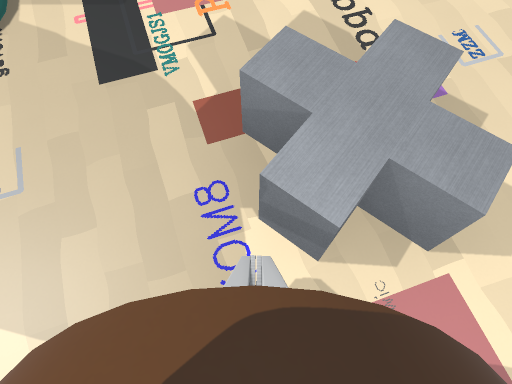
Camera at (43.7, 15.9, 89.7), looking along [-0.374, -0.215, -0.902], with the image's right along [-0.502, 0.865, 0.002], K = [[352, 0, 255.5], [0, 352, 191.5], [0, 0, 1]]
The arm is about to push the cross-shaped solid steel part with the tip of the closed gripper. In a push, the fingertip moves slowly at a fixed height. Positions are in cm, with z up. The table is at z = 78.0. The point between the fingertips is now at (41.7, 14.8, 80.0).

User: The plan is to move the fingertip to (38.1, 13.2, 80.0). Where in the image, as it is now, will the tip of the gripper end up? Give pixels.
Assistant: (270, 148)

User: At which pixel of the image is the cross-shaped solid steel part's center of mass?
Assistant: (356, 138)

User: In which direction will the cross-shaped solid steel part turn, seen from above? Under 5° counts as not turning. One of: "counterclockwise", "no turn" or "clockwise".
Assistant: clockwise
